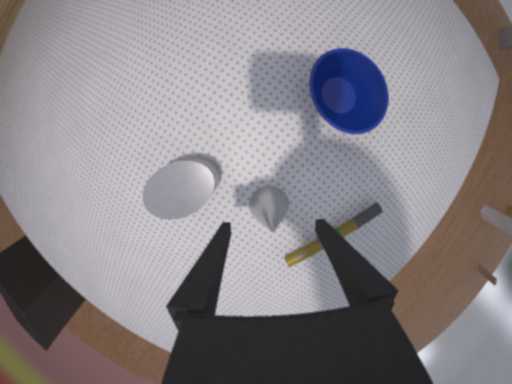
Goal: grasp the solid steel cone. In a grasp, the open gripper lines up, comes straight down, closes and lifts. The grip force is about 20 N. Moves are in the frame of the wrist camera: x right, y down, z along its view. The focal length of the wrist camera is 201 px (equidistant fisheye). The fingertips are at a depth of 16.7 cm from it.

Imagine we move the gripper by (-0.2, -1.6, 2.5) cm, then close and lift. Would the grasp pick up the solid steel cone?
No

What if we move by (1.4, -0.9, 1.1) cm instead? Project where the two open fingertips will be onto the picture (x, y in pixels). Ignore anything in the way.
(248, 215) and (326, 212)

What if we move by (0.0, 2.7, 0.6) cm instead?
(232, 255) and (311, 252)

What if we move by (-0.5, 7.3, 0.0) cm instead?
(228, 301) and (304, 298)

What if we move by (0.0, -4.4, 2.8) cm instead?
(234, 178) and (307, 176)
